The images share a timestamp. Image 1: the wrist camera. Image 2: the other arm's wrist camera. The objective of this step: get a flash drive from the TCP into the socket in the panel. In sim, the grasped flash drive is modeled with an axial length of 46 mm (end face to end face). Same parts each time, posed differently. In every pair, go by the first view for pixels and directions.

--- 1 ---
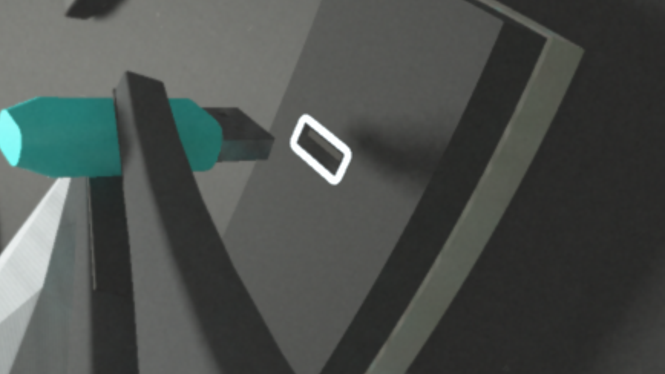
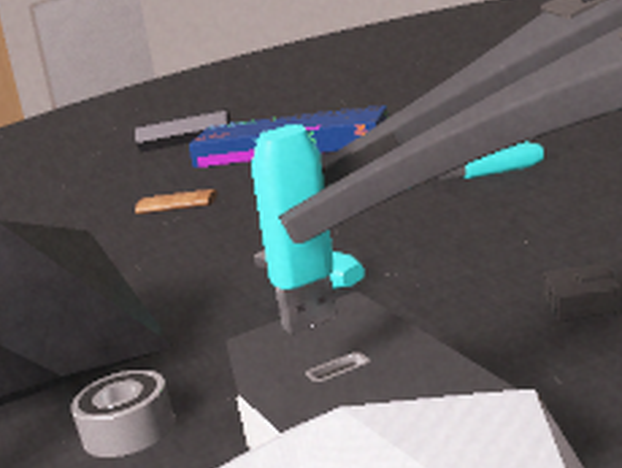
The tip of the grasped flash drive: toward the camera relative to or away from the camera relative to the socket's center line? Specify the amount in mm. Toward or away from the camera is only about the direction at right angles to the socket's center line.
away, 4.3 mm
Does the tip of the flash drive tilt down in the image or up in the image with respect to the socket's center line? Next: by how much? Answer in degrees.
up, 4°
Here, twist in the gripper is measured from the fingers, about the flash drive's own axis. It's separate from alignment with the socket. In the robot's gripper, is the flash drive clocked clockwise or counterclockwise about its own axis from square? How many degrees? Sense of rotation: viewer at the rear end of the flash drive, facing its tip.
counterclockwise, 15°
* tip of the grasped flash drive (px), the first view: (252, 132)

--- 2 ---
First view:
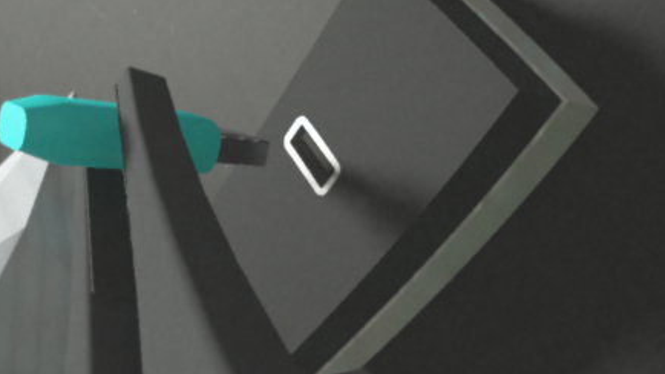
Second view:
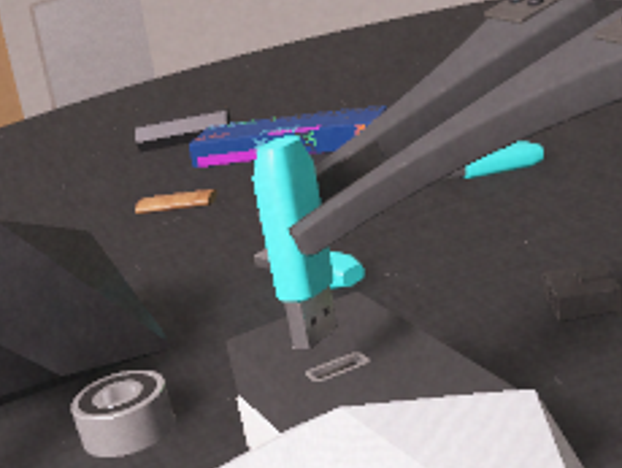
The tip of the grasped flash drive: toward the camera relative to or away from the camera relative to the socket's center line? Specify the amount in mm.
away, 6.2 mm
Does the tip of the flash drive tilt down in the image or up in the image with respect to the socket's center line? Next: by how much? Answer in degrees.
down, 1°
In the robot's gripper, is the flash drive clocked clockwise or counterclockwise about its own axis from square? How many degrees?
counterclockwise, 31°
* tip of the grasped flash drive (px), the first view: (246, 146)

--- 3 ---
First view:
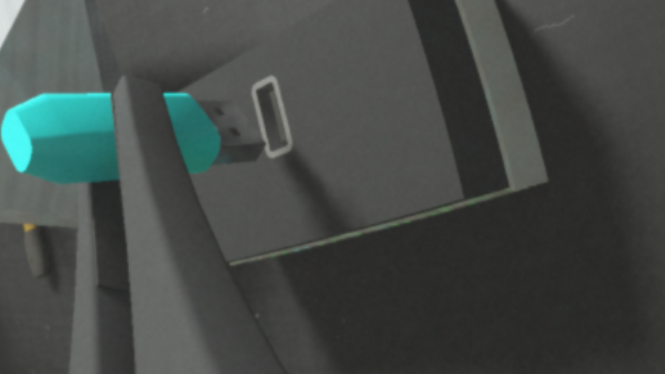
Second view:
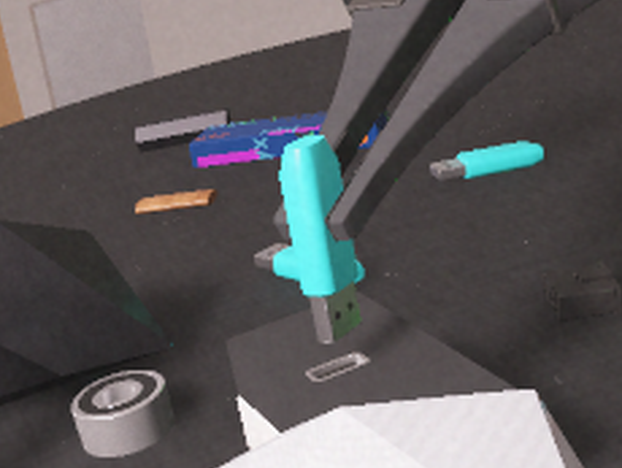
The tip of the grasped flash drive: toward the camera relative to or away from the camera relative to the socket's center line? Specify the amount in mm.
toward, 0.8 mm
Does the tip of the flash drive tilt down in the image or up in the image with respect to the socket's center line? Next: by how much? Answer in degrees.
0°
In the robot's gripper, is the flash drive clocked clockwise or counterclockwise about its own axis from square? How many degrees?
0°
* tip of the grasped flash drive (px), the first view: (243, 130)
